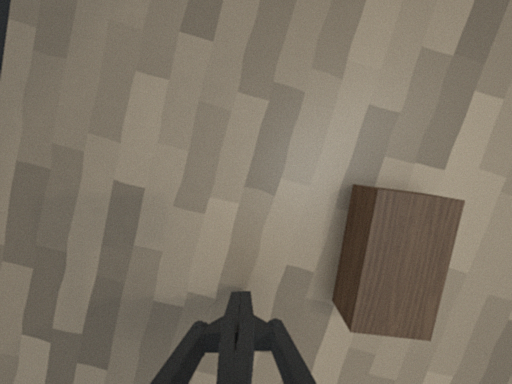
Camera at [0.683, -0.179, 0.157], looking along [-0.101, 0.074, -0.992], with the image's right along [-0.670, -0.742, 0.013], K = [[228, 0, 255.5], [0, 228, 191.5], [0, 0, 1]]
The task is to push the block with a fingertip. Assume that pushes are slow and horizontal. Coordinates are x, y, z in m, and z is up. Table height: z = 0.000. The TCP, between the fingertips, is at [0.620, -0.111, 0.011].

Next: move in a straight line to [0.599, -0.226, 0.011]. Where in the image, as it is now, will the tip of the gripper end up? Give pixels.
[392, 210]

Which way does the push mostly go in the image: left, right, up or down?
right

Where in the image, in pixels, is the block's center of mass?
[389, 257]

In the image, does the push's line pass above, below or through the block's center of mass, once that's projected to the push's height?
Above it

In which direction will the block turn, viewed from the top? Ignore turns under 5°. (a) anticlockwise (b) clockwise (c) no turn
b

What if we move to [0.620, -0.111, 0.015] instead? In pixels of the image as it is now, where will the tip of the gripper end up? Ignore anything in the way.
[240, 302]

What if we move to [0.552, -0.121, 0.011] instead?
[316, 355]

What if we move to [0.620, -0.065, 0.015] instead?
[191, 344]

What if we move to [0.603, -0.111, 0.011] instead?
[258, 316]

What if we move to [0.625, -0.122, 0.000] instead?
[248, 276]
